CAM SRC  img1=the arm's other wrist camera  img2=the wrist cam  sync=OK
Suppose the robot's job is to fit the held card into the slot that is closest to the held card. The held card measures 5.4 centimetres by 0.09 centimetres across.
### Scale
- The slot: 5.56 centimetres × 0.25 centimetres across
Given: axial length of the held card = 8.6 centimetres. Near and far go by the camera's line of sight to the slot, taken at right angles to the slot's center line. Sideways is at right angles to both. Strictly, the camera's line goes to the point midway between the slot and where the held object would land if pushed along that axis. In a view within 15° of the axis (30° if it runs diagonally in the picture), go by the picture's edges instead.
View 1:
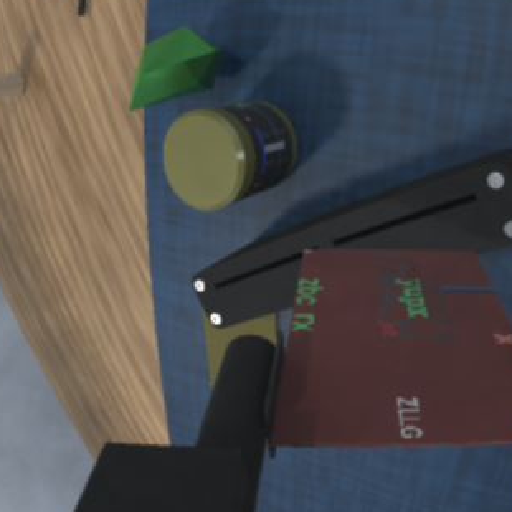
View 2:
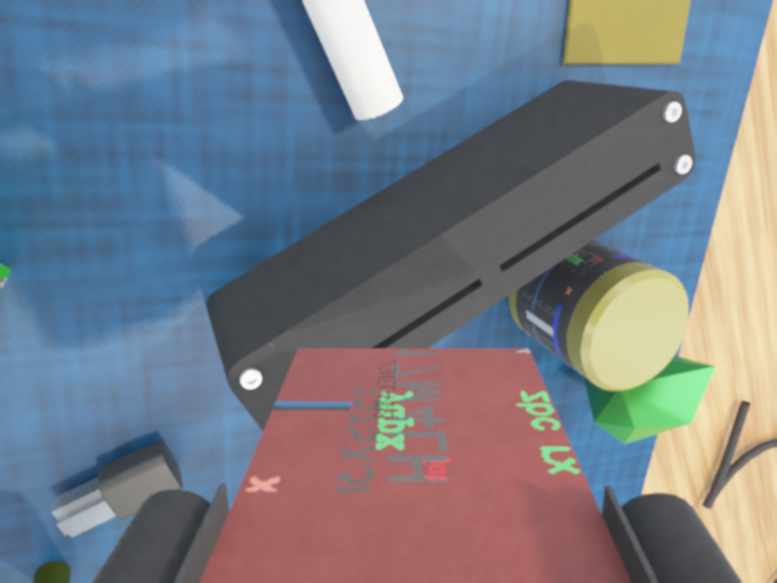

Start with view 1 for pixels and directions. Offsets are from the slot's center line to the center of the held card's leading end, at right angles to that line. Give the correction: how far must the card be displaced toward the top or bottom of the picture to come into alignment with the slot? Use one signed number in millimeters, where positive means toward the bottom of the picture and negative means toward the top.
-5.2 mm

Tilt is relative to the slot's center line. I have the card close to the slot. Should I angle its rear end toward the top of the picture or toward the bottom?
Top

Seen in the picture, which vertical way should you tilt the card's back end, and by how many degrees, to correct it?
Up, 4°

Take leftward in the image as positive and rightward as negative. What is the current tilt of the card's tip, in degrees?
23°

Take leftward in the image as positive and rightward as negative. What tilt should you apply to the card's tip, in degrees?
-23°

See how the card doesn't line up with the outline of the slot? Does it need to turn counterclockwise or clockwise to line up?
counterclockwise

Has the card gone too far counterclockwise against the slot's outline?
No

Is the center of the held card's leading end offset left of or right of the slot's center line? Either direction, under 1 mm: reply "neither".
right

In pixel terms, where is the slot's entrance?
[400, 221]

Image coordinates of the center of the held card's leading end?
[390, 250]

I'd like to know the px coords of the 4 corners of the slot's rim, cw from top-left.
[331, 240], [475, 193], [477, 200], [334, 247]

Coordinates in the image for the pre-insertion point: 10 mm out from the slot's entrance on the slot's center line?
[391, 228]

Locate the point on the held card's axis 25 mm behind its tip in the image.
[396, 286]

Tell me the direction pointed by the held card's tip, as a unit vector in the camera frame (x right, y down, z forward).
[0.00, -0.55, 0.83]

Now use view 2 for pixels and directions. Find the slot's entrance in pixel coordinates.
[394, 337]

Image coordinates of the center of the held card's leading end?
[412, 349]

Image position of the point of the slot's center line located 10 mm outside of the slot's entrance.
[409, 354]

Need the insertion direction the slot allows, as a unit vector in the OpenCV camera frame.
[-0.37, -0.35, 0.86]

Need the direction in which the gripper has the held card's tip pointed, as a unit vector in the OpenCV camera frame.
[0.03, -0.31, 0.95]

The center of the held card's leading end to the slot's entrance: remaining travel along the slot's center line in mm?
16.8 mm

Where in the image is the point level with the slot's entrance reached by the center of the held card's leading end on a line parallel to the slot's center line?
[386, 321]

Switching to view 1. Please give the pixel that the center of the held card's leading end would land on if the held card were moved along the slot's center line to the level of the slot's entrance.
[406, 236]

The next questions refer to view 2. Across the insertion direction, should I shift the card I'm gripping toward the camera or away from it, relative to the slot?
I should shift it away from the camera.

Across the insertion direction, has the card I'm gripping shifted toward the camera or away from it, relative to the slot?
It has shifted toward the camera.
